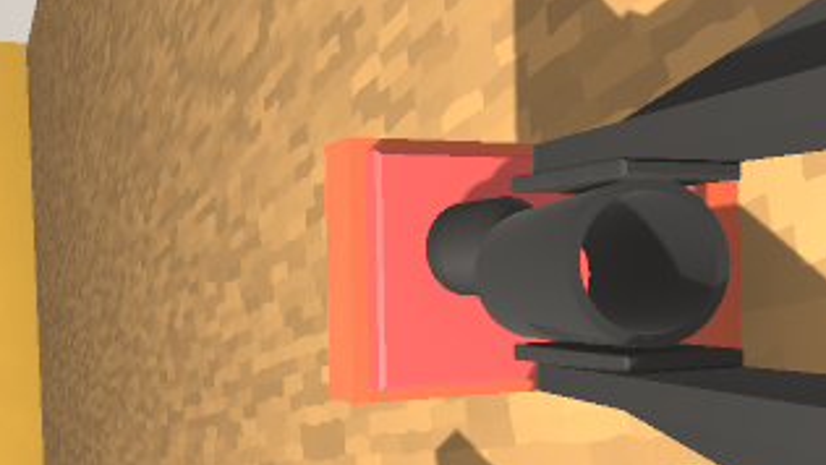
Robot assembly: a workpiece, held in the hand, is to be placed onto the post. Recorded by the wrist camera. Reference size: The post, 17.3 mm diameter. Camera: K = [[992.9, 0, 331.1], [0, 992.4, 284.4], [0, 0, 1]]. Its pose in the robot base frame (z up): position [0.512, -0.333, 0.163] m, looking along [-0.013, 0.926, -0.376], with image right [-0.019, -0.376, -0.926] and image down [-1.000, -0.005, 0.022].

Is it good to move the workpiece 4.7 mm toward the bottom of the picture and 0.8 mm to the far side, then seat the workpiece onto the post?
Not yet. That move goes the wrong way. Tilt the workpiece's rear end 2° toward the bottom of the picture and 14° to the far side, pivoting on its leading end. Move the workpiece 4.7 mm toward the top of the picture and 0.8 mm to the far side. Then guide it straight on.
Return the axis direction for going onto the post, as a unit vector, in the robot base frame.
[0.00, 1.00, 0.00]
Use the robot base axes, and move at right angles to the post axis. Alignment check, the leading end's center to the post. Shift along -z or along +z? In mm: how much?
0.7 mm -z
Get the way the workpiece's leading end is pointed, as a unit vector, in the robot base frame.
[-0.04, 0.97, -0.25]
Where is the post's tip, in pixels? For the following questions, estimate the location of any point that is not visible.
[523, 245]
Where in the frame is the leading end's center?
[536, 274]
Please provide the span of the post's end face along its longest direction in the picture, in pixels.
81
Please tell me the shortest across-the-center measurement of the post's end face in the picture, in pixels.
68
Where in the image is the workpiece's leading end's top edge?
[534, 209]
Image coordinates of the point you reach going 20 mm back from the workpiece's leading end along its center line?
[584, 269]
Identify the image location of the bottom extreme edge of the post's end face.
[524, 286]
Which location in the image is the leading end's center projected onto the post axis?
[539, 244]
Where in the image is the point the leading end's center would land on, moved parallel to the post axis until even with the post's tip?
[519, 274]
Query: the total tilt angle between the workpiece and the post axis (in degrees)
14
